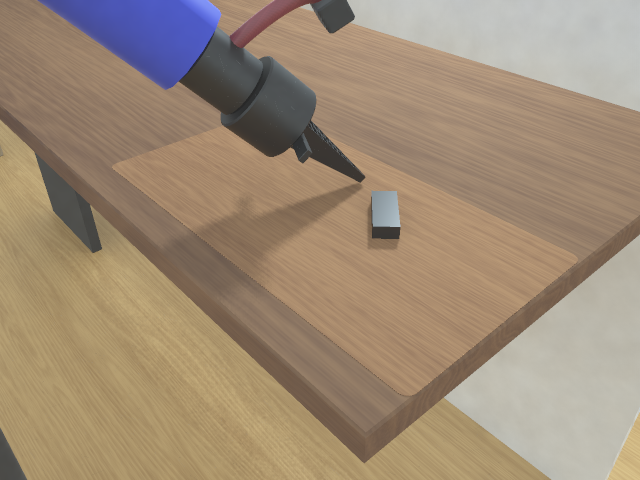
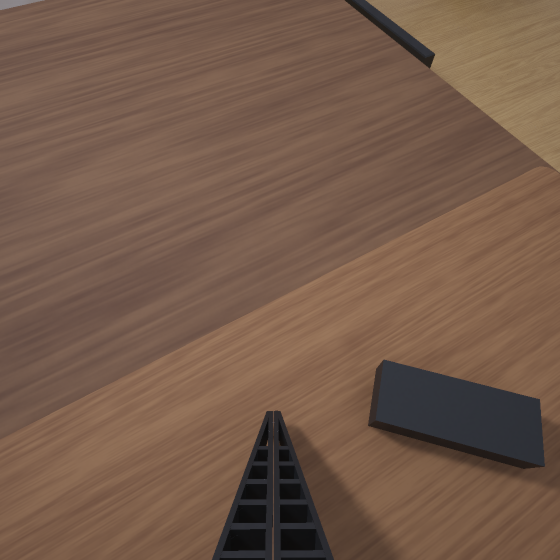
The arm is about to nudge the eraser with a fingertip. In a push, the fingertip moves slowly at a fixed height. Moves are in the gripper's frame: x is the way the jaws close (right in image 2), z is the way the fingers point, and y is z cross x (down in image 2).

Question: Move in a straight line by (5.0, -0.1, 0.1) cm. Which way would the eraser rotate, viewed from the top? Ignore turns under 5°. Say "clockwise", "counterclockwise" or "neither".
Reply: neither
